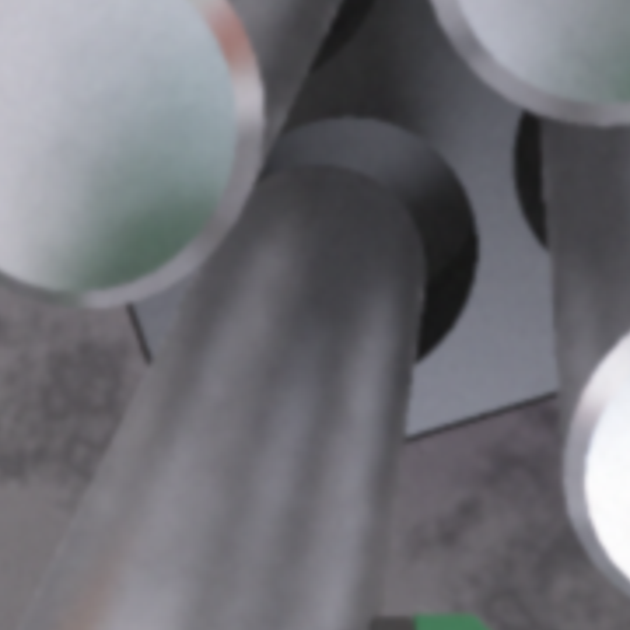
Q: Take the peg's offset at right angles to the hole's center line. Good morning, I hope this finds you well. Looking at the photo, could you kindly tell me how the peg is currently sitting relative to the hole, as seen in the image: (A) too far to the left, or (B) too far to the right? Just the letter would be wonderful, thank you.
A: A
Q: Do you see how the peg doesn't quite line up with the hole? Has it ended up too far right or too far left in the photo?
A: It's ended up too far left.
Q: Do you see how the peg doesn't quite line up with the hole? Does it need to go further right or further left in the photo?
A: It needs to go further right.
